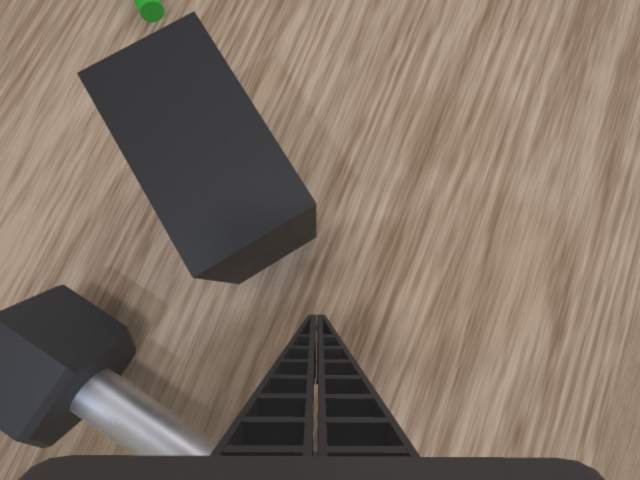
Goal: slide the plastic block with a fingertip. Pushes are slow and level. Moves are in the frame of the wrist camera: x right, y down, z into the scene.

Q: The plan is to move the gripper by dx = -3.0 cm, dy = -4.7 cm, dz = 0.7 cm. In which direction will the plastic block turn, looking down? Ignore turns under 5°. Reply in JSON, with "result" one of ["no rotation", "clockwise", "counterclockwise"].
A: {"result": "no rotation"}

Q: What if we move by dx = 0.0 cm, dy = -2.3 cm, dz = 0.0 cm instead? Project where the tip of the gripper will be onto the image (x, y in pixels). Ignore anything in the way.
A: [316, 282]

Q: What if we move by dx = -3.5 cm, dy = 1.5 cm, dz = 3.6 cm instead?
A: [254, 343]

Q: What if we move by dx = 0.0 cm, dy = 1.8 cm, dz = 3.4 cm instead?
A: [317, 349]

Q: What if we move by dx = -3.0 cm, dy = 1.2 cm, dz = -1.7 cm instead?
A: [241, 372]

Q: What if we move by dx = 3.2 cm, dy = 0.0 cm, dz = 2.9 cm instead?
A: [377, 318]

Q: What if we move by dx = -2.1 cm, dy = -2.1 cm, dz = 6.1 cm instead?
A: [282, 272]

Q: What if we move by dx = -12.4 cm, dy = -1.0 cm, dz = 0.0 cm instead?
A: [39, 311]
